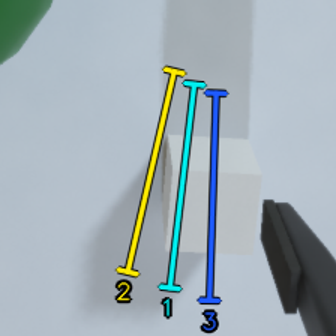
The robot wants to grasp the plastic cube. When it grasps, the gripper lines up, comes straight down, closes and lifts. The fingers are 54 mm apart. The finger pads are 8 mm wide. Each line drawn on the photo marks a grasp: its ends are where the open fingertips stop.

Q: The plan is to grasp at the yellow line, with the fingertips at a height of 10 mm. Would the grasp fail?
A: Yes.
